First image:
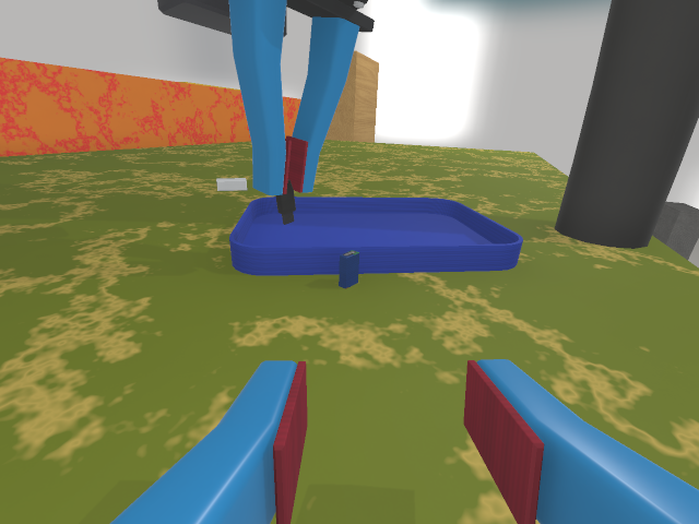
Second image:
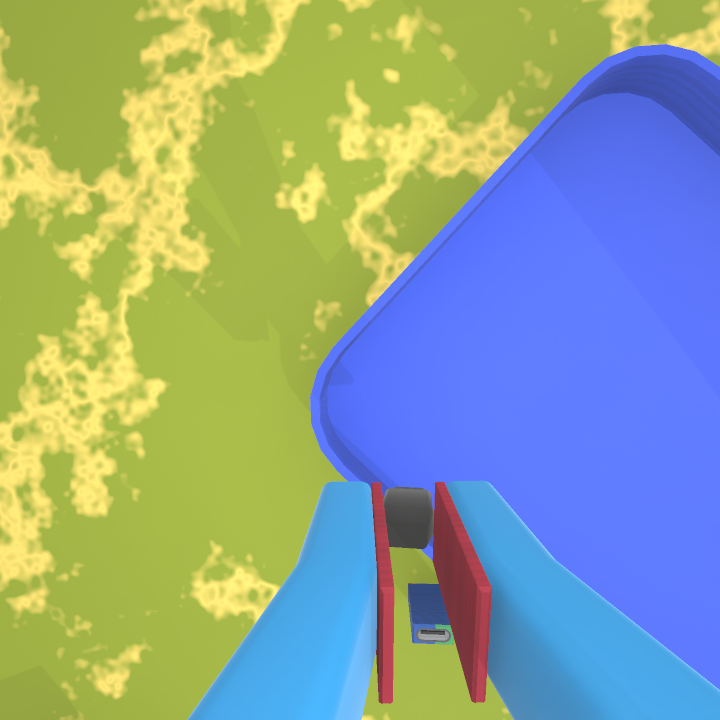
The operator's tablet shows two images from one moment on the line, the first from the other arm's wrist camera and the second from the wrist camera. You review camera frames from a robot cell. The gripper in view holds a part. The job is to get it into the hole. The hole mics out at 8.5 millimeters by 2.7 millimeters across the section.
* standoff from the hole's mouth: 10.4 mm
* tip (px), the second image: [409, 492]
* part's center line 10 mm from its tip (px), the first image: [286, 207]

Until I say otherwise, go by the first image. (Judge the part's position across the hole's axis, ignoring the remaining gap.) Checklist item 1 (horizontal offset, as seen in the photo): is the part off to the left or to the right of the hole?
Left

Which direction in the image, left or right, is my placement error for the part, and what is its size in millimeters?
Left, 35.9 mm
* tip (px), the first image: [288, 222]
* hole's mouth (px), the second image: [433, 635]
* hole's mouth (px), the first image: [349, 253]

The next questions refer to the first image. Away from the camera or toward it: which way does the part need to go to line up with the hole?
toward
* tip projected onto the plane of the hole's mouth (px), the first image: [289, 238]
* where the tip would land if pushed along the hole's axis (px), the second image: [406, 478]
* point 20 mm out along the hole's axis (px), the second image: [444, 697]

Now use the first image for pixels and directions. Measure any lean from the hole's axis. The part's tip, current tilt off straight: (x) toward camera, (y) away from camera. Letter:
y
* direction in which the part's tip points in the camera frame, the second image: [0.14, 0.00, 0.99]
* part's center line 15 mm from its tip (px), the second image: [407, 514]

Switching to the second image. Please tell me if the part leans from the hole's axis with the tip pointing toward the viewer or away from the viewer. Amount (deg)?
3.4° away

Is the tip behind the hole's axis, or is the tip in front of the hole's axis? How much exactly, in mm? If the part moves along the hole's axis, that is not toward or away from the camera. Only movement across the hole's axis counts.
43.8 mm in front

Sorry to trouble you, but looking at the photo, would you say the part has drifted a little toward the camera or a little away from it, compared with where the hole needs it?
toward
